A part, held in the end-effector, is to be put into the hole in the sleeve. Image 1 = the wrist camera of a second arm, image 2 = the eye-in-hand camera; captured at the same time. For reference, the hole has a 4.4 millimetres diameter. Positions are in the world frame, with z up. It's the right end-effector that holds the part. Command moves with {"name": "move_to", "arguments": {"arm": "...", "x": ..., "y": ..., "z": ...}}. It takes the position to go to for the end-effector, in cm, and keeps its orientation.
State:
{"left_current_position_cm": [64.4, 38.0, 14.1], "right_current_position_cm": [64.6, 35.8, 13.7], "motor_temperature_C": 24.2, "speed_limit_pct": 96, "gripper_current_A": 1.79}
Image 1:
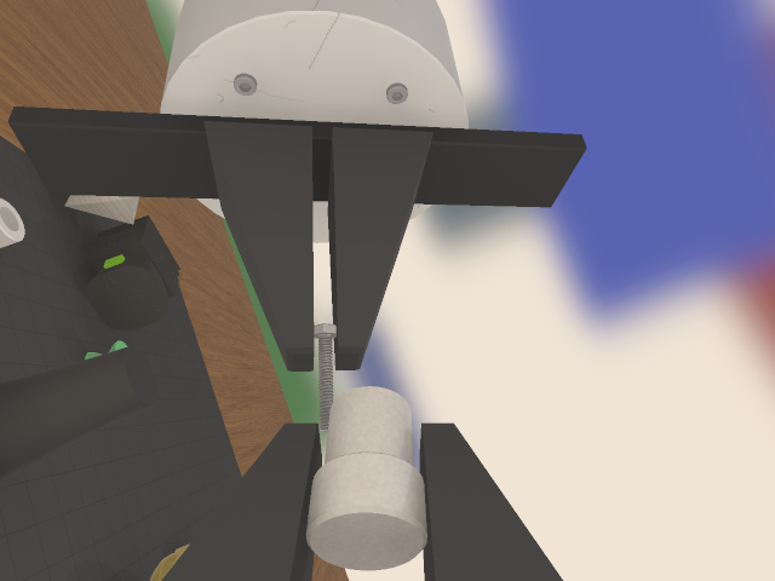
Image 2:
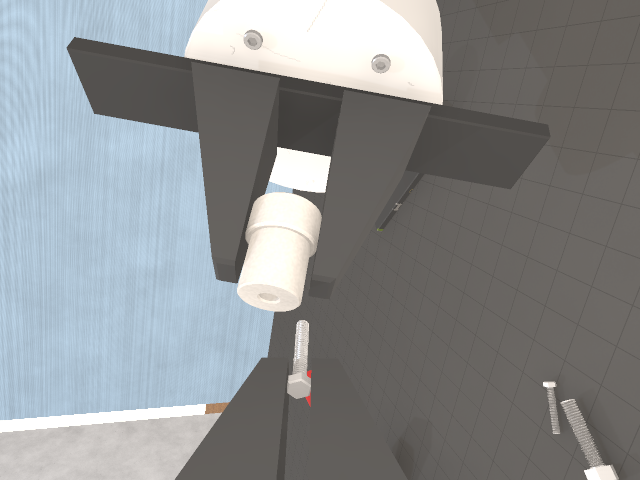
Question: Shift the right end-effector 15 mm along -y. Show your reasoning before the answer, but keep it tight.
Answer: Now at [64.6, 35.8, 13.7]
Move by [0.0, -1.5, 0.0]
x: 64.6 + 0.0 = 64.6
y: 35.8 - 1.5 = 34.3
z: 13.7 + 0.0 = 13.7
Answer: {"name": "move_to", "arguments": {"arm": "right", "x": 64.6, "y": 34.3, "z": 13.7}}
